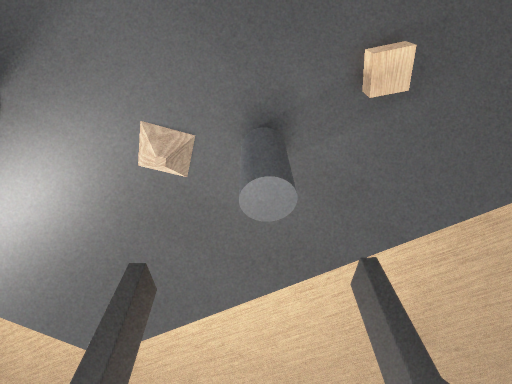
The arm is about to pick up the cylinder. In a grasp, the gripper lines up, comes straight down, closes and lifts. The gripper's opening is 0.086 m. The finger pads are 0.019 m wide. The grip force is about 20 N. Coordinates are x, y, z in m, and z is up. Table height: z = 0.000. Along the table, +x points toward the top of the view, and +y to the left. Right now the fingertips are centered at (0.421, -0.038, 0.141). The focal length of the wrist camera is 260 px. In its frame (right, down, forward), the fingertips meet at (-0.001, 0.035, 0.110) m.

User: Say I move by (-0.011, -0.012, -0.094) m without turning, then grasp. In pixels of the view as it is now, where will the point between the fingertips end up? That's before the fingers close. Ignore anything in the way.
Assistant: (267, 172)

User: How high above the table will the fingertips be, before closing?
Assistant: 0.047 m

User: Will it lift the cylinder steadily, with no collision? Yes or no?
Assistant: Yes

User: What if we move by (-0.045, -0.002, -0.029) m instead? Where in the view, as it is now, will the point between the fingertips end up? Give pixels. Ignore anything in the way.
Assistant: (256, 277)

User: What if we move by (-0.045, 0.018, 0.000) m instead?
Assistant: (219, 325)
